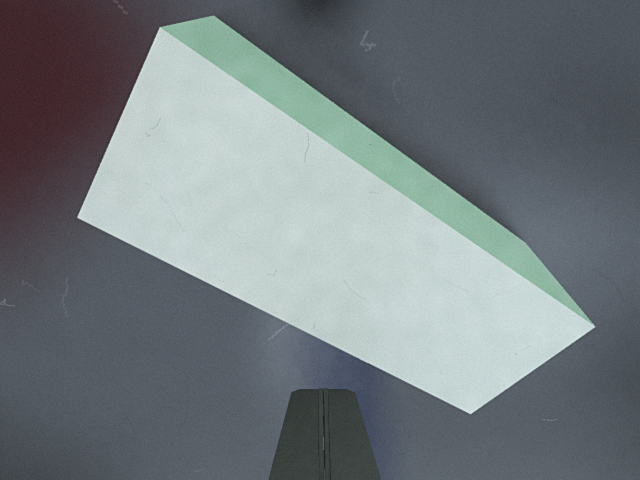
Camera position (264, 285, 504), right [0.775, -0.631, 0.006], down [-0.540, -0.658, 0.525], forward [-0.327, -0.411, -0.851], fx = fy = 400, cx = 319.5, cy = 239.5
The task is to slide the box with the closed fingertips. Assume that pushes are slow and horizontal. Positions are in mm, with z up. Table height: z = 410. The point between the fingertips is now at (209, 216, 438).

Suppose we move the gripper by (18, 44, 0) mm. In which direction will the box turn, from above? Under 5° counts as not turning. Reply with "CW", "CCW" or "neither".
CW

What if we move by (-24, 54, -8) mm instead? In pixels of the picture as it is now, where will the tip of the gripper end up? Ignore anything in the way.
(99, 294)

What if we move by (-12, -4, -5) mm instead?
(297, 404)

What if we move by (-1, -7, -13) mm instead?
(334, 369)
